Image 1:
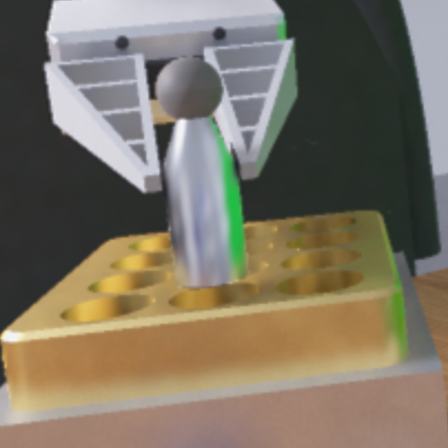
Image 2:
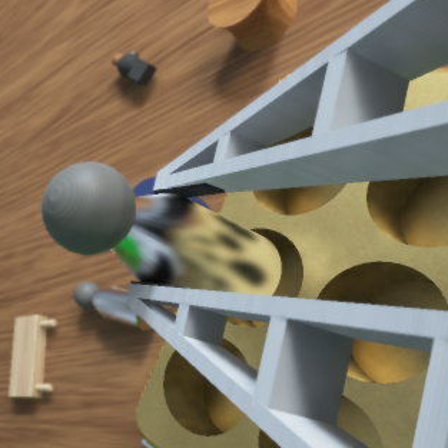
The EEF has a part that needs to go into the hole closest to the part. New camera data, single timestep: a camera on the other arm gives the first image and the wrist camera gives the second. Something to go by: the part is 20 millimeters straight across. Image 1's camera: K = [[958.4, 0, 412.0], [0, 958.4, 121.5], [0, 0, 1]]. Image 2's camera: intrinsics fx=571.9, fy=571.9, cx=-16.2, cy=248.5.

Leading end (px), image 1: [212, 279]
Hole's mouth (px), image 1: [214, 294]
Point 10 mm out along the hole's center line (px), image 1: [210, 259]
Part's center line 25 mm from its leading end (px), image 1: [202, 190]
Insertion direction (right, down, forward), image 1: [0.10, 0.99, 0.09]
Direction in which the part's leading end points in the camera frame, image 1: [0.10, 0.99, 0.09]
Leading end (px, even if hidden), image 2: [241, 272]
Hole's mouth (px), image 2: [251, 277]
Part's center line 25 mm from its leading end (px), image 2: [177, 246]
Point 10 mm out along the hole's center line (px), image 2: [228, 267]
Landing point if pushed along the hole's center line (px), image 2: [251, 277]
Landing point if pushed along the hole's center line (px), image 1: [214, 294]
